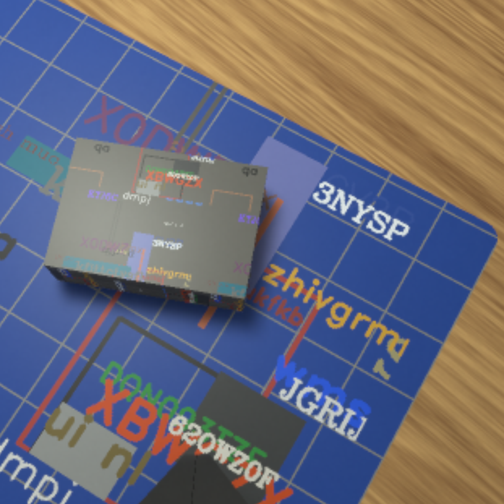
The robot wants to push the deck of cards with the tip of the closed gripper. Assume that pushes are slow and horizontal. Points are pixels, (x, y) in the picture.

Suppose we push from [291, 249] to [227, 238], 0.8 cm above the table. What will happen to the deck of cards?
It slides along with almost no turn.
